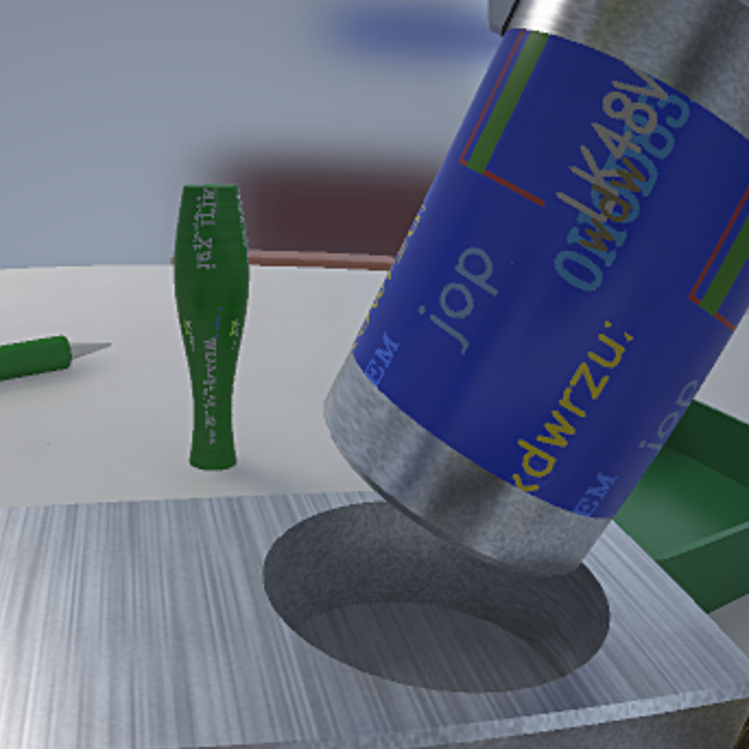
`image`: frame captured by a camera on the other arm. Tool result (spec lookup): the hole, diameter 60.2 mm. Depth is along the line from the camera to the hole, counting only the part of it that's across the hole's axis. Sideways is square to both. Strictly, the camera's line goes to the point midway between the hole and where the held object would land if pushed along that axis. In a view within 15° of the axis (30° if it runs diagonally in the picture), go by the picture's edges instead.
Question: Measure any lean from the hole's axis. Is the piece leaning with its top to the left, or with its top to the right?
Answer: Top to the right
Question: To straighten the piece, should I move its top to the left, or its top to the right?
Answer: Top to the left
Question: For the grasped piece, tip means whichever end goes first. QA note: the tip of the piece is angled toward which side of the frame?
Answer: Left
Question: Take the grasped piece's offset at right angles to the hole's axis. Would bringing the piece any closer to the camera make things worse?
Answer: No
